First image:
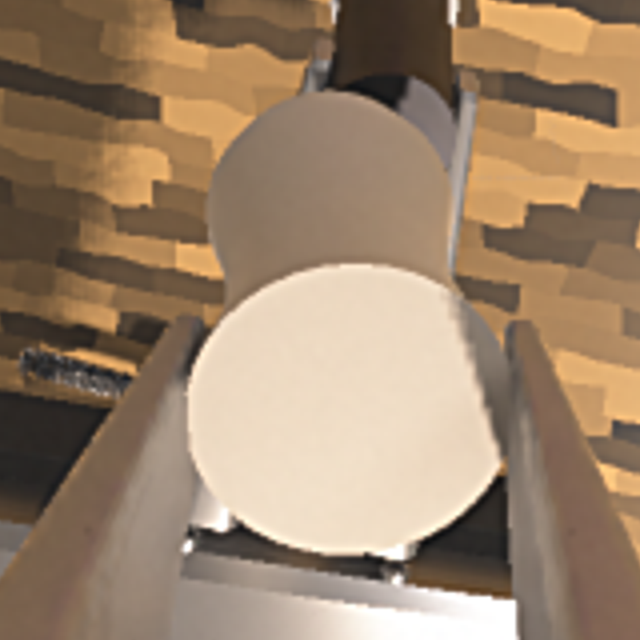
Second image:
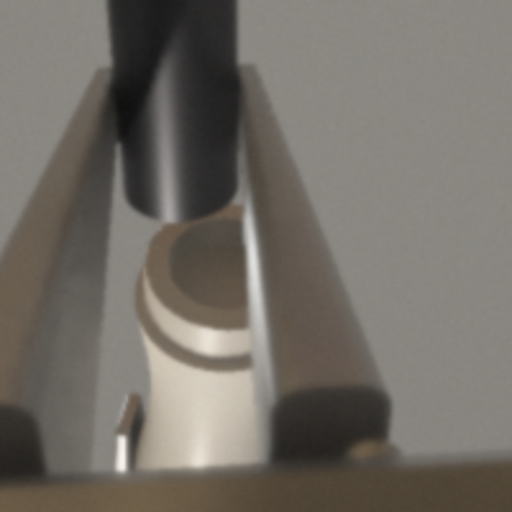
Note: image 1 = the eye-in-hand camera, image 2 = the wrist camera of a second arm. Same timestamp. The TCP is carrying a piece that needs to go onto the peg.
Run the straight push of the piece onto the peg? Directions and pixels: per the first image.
Not yet. Tilt the piece's rear end 5 degrees left and 7 degrees farther from the camera, pivoting on its leading end. Shift the piece 7.2 mm right and 1.7 mm closer to the camera. Then guide it straight on.
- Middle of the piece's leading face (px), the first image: [328, 191]
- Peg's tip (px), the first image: [388, 136]
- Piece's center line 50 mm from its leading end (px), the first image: [347, 365]
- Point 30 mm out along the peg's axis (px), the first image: [383, 241]
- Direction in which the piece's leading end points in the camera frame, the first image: [-0.15, -0.42, 0.89]
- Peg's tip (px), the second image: [181, 184]
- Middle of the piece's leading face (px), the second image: [226, 261]
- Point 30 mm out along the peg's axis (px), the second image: [187, 318]
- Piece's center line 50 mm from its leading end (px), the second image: [212, 426]
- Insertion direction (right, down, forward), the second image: [0.01, -0.86, -0.51]
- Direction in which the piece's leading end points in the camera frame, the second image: [0.09, -0.78, -0.61]
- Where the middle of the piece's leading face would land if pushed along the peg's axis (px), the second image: [225, 192]
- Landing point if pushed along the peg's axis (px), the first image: [334, 143]
